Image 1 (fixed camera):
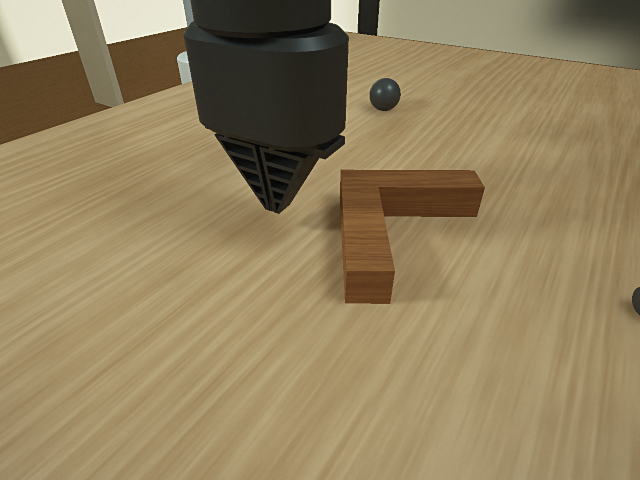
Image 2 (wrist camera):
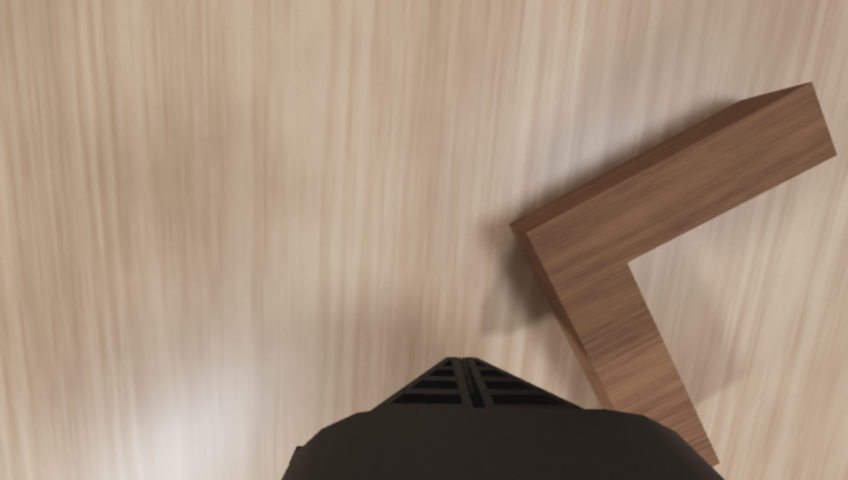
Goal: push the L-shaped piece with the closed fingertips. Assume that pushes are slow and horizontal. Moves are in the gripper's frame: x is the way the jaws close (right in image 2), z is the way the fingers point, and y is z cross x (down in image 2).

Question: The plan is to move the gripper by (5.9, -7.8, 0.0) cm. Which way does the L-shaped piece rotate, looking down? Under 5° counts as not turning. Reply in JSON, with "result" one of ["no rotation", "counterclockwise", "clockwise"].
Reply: {"result": "clockwise"}

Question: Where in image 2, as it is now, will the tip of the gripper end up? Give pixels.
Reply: (628, 178)
